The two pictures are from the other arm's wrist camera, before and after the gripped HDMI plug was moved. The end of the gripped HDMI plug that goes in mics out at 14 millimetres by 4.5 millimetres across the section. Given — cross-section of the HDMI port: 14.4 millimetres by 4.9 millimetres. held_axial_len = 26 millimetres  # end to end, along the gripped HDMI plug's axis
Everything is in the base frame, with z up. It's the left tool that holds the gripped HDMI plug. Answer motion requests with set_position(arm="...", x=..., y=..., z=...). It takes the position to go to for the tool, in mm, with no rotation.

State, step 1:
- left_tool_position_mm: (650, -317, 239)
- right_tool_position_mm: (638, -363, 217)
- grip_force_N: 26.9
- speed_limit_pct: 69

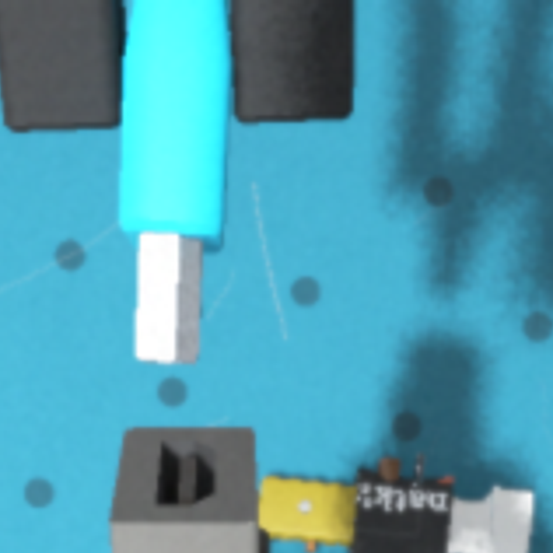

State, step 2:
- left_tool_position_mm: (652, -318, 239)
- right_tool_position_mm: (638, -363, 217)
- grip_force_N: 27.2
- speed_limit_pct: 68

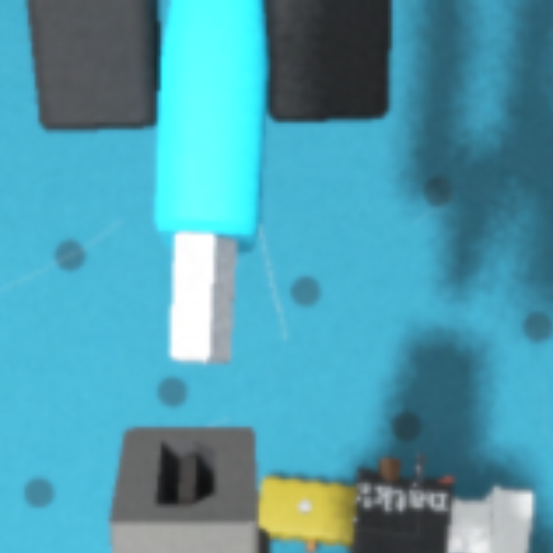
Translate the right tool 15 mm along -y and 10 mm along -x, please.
set_position(arm="right", x=628, y=-378, z=217)
